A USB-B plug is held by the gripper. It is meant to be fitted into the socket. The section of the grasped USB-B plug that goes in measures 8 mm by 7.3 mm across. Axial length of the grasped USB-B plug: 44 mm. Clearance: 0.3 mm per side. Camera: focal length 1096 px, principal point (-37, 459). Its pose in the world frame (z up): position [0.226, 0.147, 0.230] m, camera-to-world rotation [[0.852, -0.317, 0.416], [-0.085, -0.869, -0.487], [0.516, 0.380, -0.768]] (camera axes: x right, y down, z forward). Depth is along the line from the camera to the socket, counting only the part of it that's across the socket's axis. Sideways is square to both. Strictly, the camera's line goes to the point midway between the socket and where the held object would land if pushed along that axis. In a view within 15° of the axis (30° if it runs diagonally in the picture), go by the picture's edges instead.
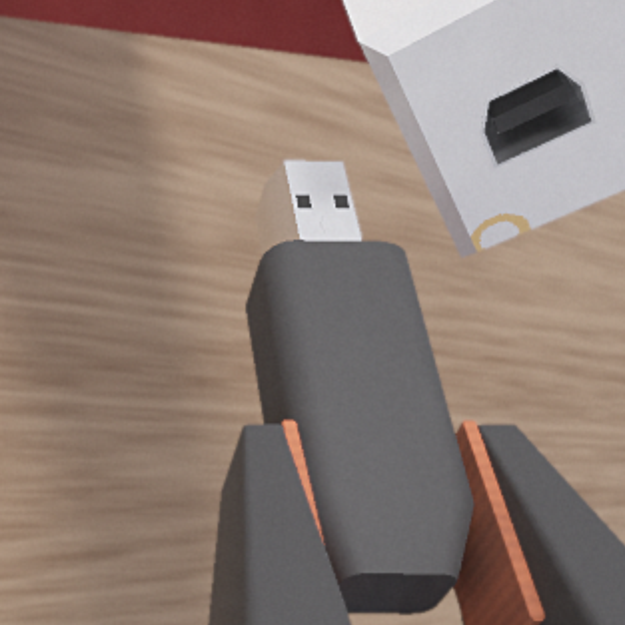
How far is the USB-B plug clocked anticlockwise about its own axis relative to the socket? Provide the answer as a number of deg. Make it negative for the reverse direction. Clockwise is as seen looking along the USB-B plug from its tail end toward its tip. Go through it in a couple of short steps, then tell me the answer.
Across its tip, its midline runs from (262, 187) to (343, 188)
Matched to the socket, that would run from (265, 204) to (342, 170)
So it's rolled about 36° clockwise
Final answer: -36
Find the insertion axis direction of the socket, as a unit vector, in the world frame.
[0.51, 0.39, -0.76]
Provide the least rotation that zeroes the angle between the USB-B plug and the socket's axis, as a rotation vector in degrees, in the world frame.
[-4, 1, -2]
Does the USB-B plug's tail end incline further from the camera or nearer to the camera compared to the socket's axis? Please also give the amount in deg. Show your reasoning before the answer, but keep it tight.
If it were straight, the USB-B plug would be seen about 41° from end-on
It's seen about 45° from end-on
Its tail end leans 45 - 41 = 4° further from the camera, so its tip points nearer to the camera
Final answer: 4° further
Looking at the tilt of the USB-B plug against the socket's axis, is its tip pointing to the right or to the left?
Right
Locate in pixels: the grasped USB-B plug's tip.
(303, 187)
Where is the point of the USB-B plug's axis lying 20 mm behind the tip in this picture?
(336, 345)
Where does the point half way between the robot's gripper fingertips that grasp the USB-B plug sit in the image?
(361, 454)
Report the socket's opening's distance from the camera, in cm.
12.2 cm
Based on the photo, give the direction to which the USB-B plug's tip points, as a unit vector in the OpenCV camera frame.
[0.02, -0.84, 0.54]
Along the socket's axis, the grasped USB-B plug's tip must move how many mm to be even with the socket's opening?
2.1 mm
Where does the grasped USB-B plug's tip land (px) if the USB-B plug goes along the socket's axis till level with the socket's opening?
(299, 174)
